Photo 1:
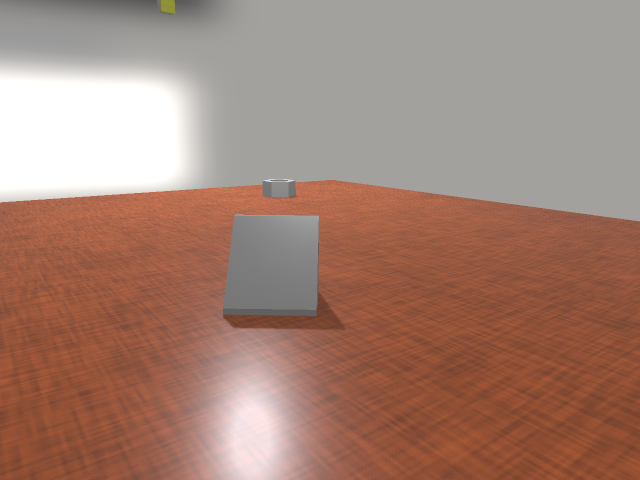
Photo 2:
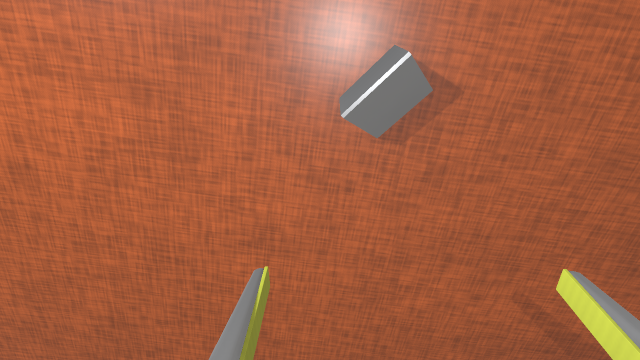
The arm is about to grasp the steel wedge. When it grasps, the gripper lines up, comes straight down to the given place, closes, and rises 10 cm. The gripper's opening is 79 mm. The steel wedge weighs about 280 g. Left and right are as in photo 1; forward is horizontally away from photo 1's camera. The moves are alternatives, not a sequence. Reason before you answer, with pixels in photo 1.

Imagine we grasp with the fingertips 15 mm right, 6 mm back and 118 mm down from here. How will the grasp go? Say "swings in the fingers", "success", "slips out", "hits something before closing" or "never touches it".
Open fingertips: (208, 253) and (314, 288)
Their height above the table: 21 mm
Way in: clear.
The fingers overlap it by 8 mm from their tips.
They meet a corner or a slope.
That's too steep for friction to hold.
Answer: slips out

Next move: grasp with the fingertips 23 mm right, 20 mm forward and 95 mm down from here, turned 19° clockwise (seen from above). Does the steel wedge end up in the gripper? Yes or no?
Open fingertips: (251, 201) and (307, 224)
Their height above the table: 44 mm
Way in: clear.
Between the pads: nothing. They close 3 mm short of it.
Answer: No
